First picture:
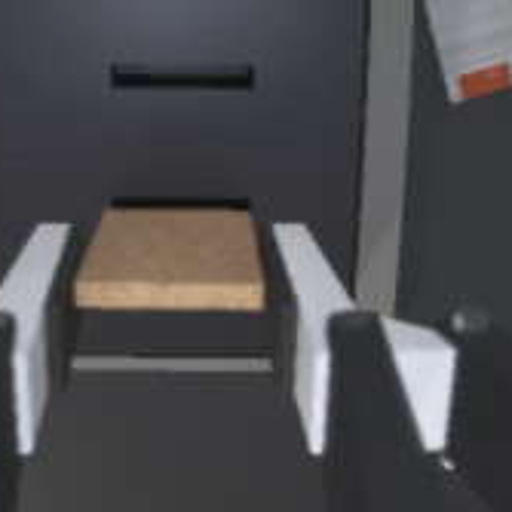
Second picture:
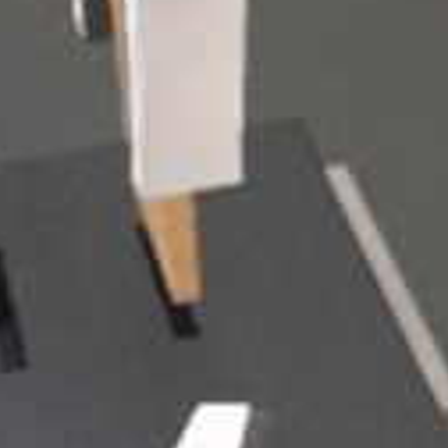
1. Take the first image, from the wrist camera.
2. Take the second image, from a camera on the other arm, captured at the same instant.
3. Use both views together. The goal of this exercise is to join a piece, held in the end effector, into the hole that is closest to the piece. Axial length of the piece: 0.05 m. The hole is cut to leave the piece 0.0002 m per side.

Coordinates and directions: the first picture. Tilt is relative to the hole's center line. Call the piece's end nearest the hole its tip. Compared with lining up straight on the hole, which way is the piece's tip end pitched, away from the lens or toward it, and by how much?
Away from the lens, 3°

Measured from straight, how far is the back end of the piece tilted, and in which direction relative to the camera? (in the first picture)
3°, toward the camera

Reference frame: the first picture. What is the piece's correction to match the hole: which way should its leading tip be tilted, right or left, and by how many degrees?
Left, 2 degrees

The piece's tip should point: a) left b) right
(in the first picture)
a
